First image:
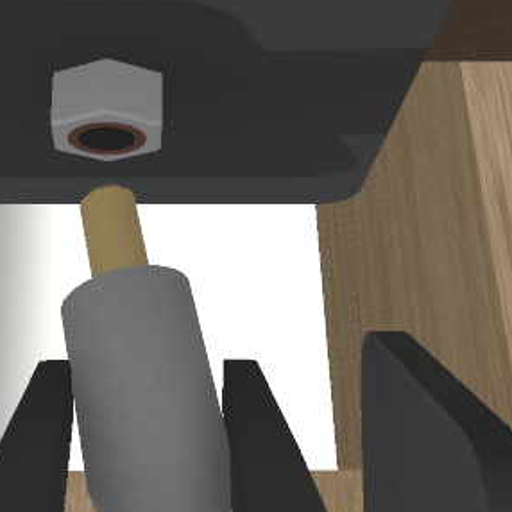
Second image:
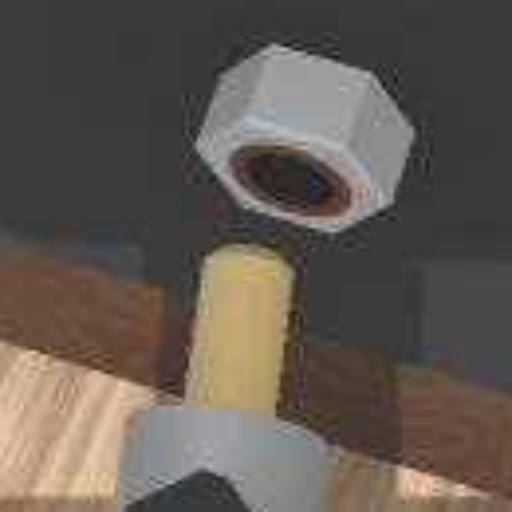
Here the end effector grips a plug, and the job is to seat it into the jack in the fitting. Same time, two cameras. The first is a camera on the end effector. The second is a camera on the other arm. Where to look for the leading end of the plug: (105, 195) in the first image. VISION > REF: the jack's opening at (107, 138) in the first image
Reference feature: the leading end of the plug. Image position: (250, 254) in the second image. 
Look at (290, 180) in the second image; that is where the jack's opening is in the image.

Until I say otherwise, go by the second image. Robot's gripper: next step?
Swing the plug's tail end 12° to the left and 10° toward the viewer, pivoting on its tip. Shift the plug 0.07 cm to the right. Then guide it straight in.
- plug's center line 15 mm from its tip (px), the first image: (134, 340)
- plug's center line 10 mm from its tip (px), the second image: (228, 416)
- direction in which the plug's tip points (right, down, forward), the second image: [0.13, -0.89, 0.43]
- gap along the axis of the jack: 0.57 cm
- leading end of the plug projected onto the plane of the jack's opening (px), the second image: (278, 177)
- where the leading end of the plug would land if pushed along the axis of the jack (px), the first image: (107, 141)
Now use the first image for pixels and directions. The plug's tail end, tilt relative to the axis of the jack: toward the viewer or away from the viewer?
toward
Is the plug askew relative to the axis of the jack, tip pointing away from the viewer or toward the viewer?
away
